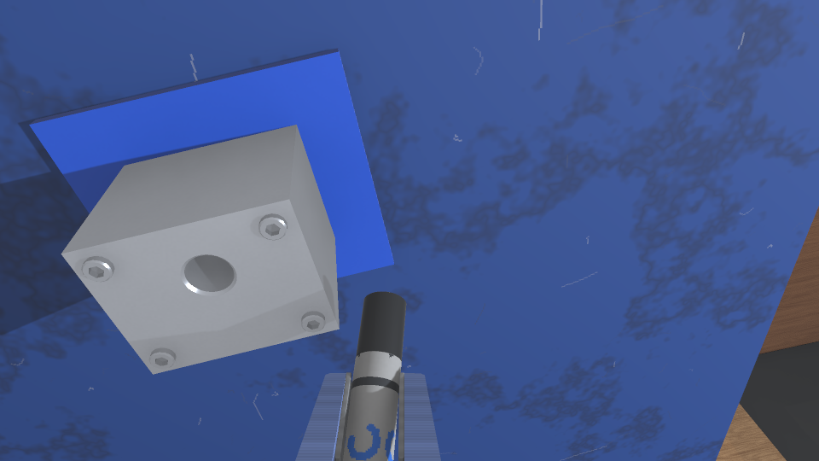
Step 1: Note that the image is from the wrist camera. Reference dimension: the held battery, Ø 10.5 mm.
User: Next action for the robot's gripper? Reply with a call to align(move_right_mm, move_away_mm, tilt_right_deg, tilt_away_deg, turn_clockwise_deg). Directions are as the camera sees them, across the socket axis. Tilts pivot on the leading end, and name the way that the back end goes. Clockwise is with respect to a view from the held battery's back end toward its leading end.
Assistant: align(-41.8, -2.2, 9, -20, 0)
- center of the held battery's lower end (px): (385,301)
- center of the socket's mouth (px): (209,275)
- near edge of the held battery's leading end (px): (387,291)
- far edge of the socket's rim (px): (210,293)
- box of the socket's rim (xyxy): [183, 257, 233, 293]
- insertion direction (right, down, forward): [-0.14, -0.55, 0.82]
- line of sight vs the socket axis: 41°
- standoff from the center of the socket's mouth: 5 mm
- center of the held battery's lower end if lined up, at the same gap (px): (204,290)
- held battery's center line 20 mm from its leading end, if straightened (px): (395,364)
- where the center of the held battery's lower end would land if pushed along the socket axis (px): (383,287)
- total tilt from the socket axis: 22°
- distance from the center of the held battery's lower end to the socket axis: 42 mm
